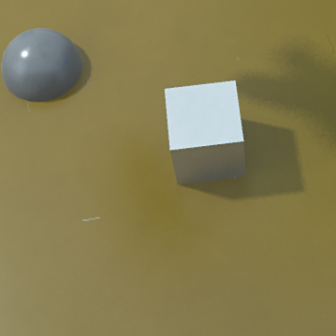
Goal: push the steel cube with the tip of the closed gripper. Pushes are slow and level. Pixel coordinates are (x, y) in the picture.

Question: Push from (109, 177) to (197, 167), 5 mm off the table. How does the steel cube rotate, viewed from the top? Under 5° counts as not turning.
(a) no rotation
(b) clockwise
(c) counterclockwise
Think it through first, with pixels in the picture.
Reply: In the picture, it goes mostly right.
The center of mass is at (205, 133). Projected to the push's height, it's at (207, 146).
The push's line passes below the center of mass.
Pushing right, below the center of mass, turns it counterclockwise.
Answer: c
